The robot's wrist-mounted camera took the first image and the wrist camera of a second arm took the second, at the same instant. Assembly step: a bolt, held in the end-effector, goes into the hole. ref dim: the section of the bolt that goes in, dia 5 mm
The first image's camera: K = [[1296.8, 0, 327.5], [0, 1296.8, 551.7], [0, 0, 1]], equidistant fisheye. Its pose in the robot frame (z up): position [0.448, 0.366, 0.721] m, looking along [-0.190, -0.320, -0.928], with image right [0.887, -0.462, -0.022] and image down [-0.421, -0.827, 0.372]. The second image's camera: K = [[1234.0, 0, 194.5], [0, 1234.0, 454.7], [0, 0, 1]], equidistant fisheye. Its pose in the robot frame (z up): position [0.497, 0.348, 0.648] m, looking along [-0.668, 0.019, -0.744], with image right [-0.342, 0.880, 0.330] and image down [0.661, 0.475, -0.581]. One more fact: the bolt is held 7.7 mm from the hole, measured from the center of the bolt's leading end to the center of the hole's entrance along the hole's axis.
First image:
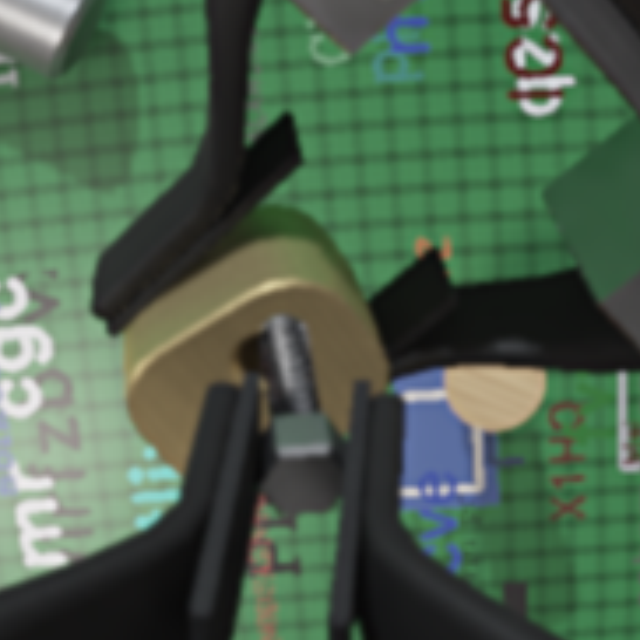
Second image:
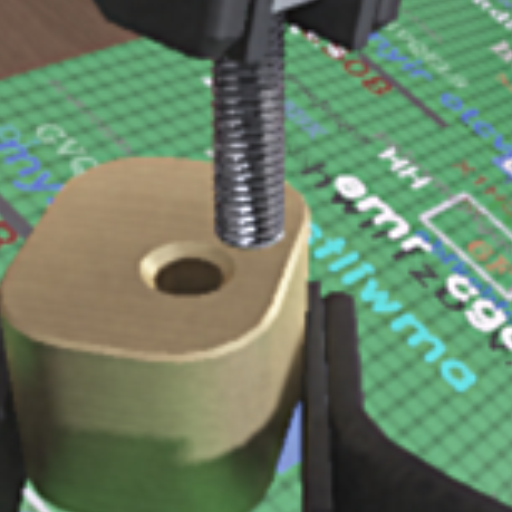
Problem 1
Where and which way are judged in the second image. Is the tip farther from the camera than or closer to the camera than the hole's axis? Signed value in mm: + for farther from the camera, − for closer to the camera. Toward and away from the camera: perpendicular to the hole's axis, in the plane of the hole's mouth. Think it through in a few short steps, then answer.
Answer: The second image: tip at [249, 233], hole at [188, 268]
The first image: tip at [283, 334], hole at [263, 360]
Let g be the gap along the axis, d the offset away from the second image's camera, and s the offset to the right in the second image
s ≈ 4.6 mm
In the second image it looks 2.3 mm out along the axis: 0.81 g + 0.58 d - 0.02 s = 2.3
In the first image it looks 2.4 mm across the axis (right is positive): -0.79 d - 0.61 s = 2.4
Solving: g = 7.7 mm, d = -6.6 mm
=> -6.6
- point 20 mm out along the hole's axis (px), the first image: [287, 473]
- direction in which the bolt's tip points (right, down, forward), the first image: [-0.11, -0.70, 0.71]
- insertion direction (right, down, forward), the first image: [-0.15, -0.65, 0.74]
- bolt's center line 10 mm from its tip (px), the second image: [248, 102]
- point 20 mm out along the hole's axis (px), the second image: [180, 34]
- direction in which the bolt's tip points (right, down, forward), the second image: [0.03, 0.76, 0.65]
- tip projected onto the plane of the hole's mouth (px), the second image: [248, 319]
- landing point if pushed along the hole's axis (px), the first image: [274, 296]

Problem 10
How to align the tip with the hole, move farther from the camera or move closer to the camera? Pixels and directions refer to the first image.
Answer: farther

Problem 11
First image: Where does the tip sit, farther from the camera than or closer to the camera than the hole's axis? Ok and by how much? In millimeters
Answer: closer, 7.6 mm
